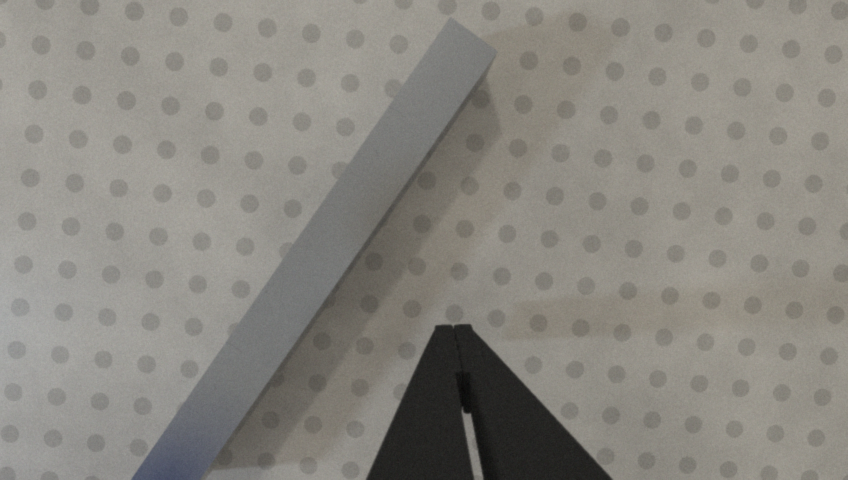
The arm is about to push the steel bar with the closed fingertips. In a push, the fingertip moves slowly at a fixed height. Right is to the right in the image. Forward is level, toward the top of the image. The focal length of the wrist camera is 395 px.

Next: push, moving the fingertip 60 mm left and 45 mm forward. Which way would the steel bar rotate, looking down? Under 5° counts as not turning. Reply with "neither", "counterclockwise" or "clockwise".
counterclockwise

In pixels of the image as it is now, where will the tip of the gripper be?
(263, 203)

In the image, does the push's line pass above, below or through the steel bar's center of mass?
Above it
